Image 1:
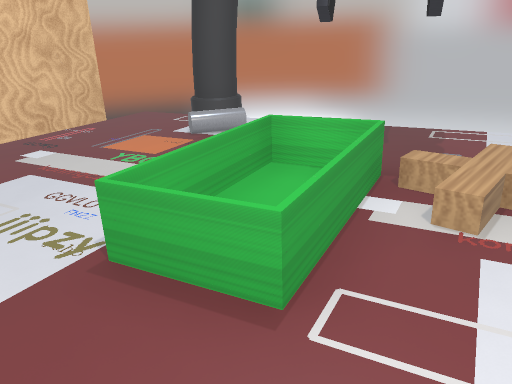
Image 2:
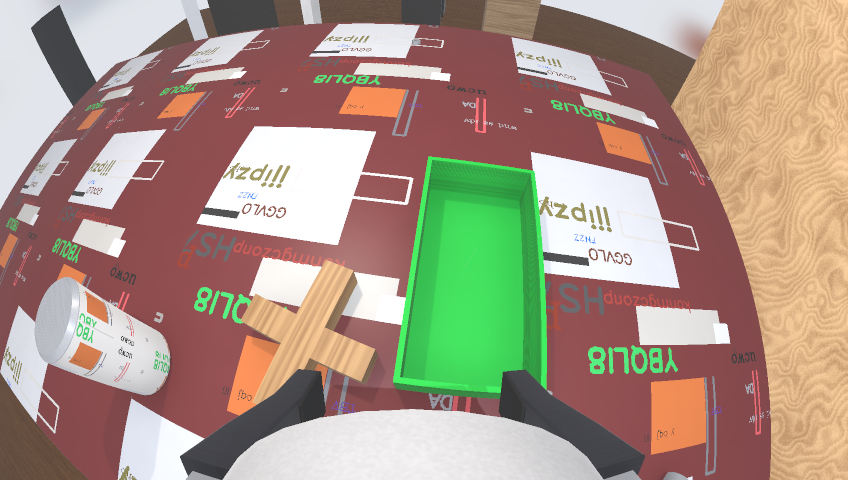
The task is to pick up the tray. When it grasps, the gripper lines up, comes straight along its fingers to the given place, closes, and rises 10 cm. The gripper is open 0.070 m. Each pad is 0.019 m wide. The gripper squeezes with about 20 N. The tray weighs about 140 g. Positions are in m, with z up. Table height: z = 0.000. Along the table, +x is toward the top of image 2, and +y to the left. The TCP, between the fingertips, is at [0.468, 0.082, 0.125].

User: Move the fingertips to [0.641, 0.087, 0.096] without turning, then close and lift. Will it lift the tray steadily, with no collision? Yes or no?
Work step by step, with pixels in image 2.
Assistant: Open fingertips: [361, 140] and [456, 141]
Their height above the table: 0.096 m
Way in: clear.
Between the pads: nothing. They close 0.057 m short of it.
Answer: No

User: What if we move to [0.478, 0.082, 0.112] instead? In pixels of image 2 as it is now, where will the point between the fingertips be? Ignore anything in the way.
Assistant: [412, 375]

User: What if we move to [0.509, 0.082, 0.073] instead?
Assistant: [412, 330]

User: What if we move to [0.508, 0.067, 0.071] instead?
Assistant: [438, 332]

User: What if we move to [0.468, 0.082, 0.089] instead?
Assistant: [412, 400]
